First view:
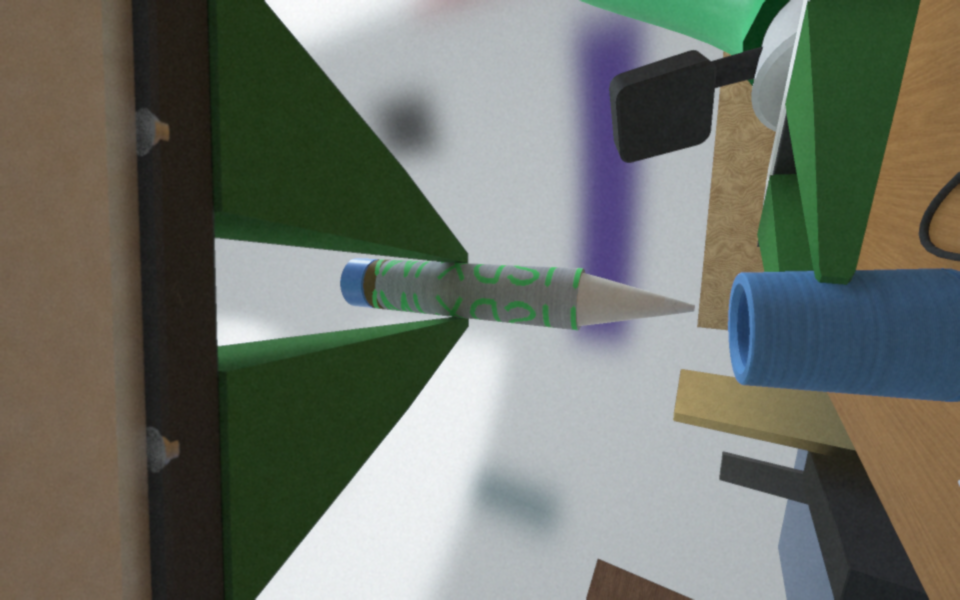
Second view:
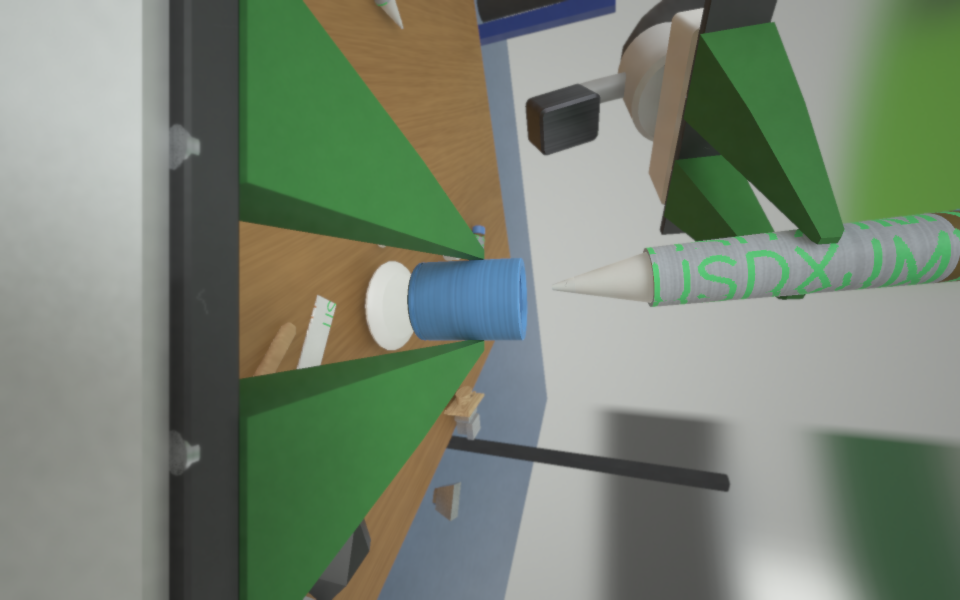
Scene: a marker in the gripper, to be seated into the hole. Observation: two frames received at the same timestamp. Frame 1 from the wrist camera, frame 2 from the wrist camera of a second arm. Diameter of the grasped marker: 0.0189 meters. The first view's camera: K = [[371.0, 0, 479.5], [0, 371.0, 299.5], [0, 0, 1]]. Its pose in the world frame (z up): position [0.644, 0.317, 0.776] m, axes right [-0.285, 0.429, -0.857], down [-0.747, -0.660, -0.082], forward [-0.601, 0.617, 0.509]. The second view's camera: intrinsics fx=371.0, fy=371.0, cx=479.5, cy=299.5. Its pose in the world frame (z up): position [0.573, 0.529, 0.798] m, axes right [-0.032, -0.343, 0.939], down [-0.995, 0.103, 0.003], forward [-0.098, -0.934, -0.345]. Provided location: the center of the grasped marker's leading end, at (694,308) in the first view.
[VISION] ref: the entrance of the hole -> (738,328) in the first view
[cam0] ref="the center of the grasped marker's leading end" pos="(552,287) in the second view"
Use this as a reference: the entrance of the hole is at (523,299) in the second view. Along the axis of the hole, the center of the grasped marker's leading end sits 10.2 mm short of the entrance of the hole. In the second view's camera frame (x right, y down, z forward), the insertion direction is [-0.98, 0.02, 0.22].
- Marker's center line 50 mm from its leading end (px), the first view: (518,294)
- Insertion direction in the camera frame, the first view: [0.91, 0.00, -0.41]
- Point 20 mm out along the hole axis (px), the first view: (654,325)
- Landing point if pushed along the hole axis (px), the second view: (522,288)
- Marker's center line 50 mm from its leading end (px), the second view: (717,270)
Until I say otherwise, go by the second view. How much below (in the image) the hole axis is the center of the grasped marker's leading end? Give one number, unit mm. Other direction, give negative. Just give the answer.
-3.8
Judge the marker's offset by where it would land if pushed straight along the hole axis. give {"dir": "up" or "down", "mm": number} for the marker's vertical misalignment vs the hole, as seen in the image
{"dir": "up", "mm": 3.8}
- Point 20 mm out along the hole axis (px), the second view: (581,297)
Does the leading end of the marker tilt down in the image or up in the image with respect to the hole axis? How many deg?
Down, 4 deg
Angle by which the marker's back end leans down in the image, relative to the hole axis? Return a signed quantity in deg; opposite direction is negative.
-4
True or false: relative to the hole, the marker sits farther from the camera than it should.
False
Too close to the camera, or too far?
Too close.
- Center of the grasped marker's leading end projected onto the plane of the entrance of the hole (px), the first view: (739,308)
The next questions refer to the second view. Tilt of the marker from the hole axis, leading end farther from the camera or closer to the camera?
Farther
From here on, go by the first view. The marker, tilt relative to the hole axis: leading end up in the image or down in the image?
Down
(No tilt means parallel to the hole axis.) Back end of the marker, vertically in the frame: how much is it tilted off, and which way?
4°, up
